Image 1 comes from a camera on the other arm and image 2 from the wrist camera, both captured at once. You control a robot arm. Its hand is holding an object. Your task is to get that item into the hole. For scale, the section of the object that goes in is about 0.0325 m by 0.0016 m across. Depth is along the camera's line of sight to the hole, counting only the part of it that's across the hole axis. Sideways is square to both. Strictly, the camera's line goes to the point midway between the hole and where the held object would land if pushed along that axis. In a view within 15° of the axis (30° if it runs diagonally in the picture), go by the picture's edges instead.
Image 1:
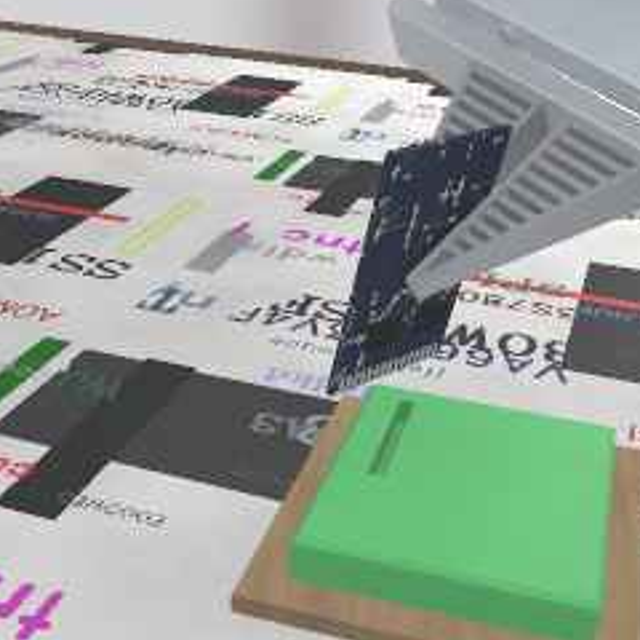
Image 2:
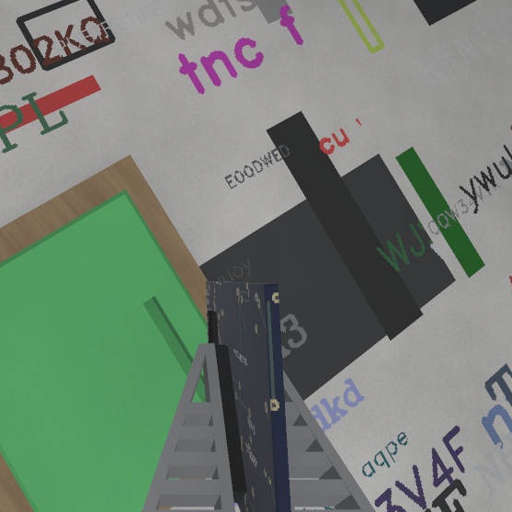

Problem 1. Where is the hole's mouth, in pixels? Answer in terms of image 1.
(392, 434)

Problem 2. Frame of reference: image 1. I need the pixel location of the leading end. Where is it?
(383, 373)

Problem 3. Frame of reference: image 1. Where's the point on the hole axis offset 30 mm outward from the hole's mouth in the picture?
(406, 309)

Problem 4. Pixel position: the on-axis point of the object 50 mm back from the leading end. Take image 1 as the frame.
(446, 159)

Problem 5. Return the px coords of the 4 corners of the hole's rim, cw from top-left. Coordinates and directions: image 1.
(400, 398), (414, 401), (383, 475), (367, 472)

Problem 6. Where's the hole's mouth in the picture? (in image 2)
(184, 357)

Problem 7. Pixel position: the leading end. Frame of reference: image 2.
(211, 355)

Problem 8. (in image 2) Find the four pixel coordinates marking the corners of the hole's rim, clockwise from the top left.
(144, 303), (154, 295), (225, 412), (214, 420)

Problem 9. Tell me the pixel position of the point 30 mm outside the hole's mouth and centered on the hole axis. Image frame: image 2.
(229, 385)

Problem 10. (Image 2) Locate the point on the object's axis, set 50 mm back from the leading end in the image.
(269, 426)

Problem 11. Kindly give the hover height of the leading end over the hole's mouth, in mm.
15 mm

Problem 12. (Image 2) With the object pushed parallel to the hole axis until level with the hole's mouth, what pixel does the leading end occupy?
(190, 344)

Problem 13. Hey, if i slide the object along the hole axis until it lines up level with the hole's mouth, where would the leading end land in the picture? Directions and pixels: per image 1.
(377, 435)

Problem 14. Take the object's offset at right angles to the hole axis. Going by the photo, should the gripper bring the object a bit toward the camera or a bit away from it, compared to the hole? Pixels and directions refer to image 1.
A bit away from the camera, 1 mm.

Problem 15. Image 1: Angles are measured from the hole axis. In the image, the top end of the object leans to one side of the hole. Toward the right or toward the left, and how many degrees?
Toward the right, 8.5°

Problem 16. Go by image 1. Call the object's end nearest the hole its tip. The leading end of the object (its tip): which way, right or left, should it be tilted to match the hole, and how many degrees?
Right, 8.5°

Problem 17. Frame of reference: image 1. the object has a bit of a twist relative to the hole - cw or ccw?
cw

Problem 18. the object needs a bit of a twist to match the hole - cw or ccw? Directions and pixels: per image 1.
ccw

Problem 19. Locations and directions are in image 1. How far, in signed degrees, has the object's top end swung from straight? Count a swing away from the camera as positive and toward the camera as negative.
-8.8°

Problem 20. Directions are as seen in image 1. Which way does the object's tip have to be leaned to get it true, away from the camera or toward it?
Toward

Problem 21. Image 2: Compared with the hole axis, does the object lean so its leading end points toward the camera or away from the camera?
away

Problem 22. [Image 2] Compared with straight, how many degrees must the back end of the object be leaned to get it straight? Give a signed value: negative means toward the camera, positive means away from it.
+11.0°
